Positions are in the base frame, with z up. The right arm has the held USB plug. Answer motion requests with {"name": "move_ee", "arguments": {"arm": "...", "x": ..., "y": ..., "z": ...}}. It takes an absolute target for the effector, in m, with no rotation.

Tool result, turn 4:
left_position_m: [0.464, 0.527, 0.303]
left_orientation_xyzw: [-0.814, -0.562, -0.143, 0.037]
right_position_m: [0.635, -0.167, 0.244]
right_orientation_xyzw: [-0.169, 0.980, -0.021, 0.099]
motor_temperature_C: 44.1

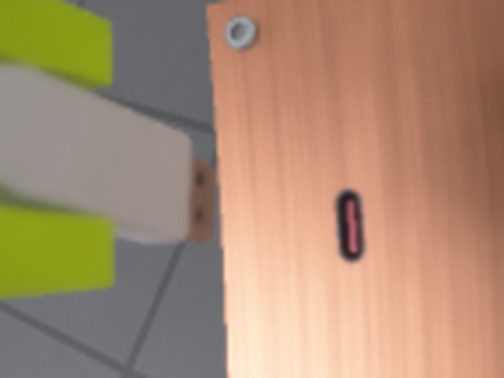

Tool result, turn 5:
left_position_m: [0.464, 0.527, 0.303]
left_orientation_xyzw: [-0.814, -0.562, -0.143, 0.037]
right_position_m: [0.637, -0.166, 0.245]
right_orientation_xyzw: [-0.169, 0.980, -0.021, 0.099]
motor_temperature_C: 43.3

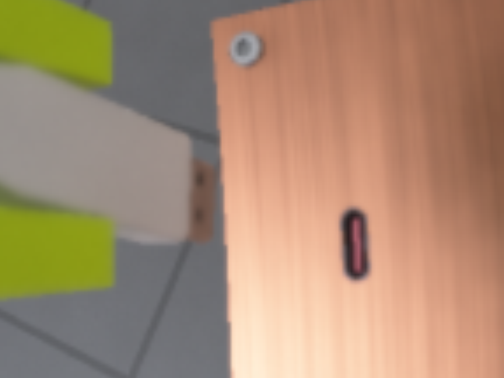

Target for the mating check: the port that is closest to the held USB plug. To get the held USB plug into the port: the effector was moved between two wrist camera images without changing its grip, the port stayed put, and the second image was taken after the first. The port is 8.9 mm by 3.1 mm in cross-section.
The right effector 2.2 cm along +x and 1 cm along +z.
{"name": "move_ee", "arguments": {"arm": "right", "x": 0.659, "y": -0.166, "z": 0.255}}
